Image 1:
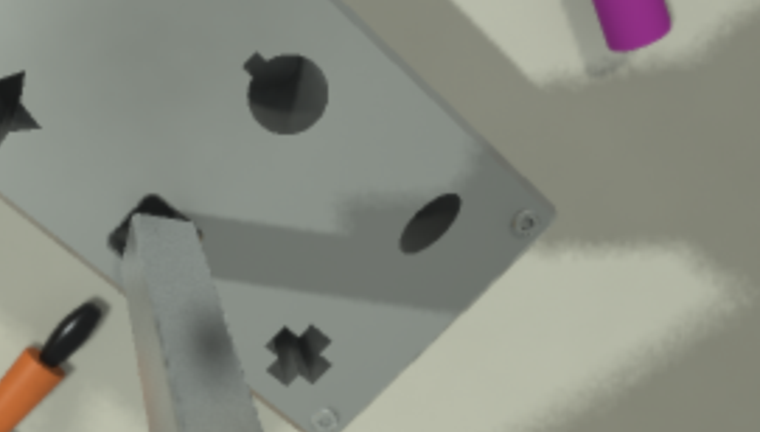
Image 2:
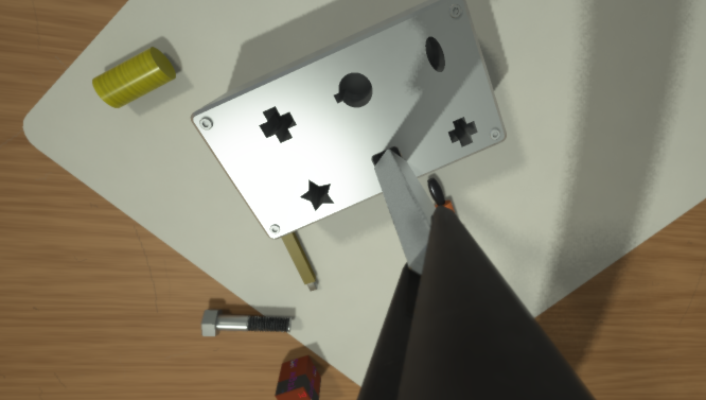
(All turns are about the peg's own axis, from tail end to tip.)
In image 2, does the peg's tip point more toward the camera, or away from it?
away
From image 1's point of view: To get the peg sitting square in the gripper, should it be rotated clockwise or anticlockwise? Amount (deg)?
anticlockwise, 14°
